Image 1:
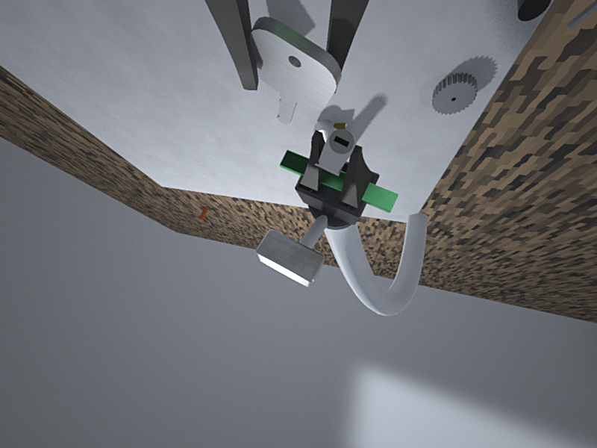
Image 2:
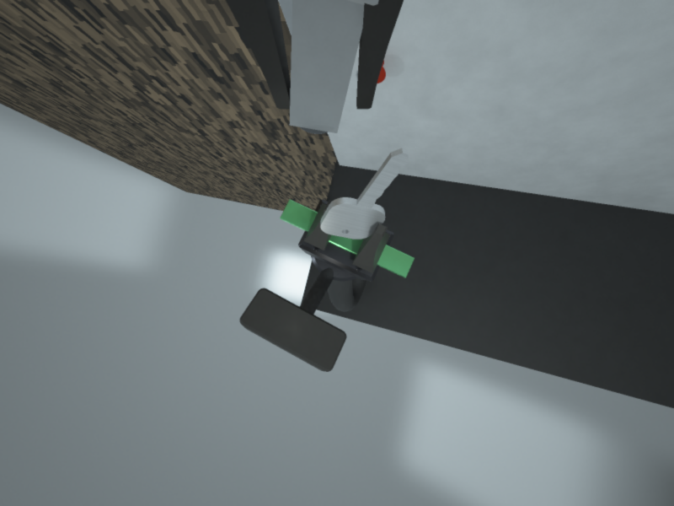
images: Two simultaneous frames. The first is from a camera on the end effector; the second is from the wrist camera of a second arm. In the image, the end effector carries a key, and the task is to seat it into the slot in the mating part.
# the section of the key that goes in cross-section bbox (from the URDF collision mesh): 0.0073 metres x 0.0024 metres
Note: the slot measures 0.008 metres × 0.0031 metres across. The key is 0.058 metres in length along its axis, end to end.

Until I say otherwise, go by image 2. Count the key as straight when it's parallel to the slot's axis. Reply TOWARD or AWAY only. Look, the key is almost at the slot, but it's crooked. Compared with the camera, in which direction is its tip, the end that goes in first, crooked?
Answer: AWAY
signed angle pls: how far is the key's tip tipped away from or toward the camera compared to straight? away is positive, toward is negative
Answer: +7°
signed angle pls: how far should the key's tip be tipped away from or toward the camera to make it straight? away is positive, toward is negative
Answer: -7°
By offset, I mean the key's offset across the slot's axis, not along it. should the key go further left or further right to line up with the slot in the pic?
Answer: further left
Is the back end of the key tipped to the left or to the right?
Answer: left
